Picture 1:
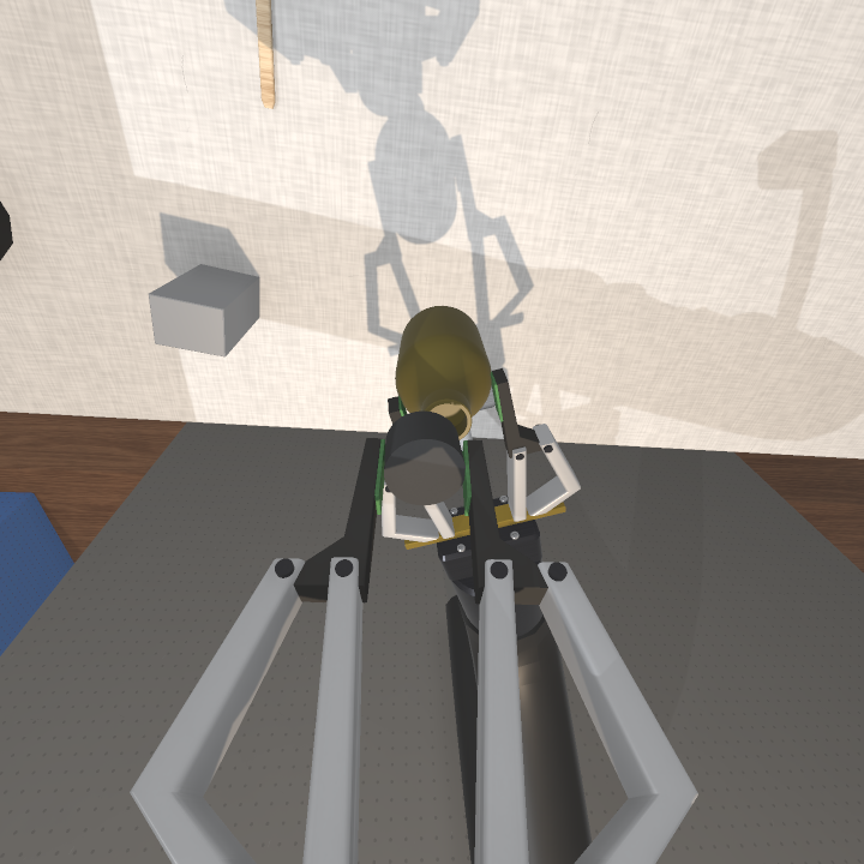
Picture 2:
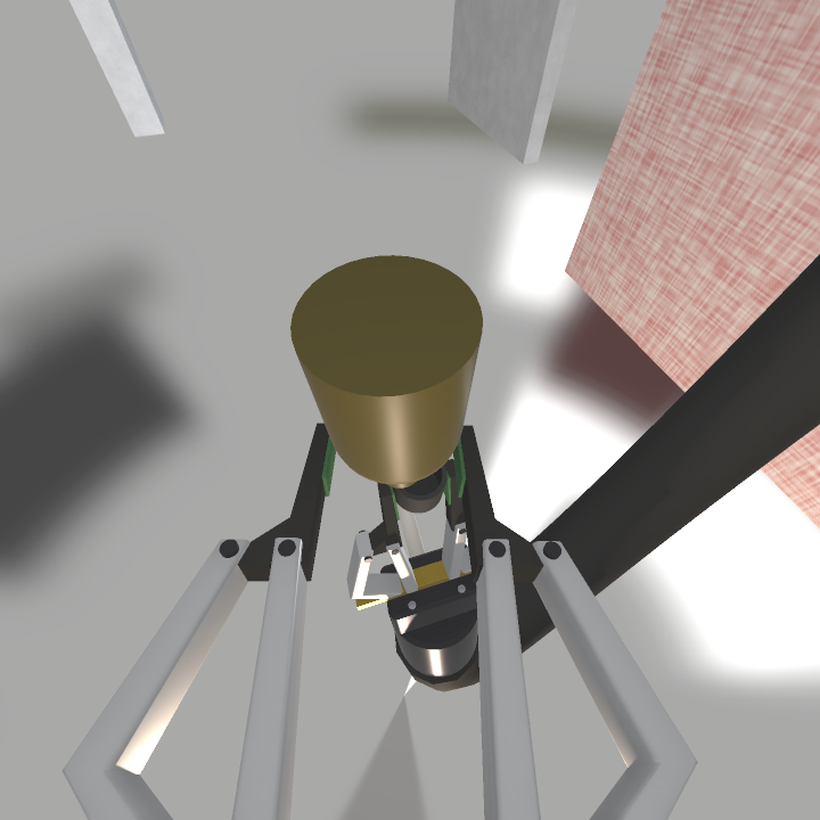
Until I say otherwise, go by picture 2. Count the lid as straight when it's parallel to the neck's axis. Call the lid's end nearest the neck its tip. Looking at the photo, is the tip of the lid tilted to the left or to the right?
To the right.
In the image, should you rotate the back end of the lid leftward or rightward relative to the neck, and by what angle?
Rightward, 3°
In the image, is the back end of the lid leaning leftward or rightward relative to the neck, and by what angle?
Leftward, 3°
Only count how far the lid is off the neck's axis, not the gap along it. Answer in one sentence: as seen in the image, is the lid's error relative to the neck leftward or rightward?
Its error is rightward.
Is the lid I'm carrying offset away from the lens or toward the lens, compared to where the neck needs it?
It's offset away from the lens.
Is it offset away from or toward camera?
Away
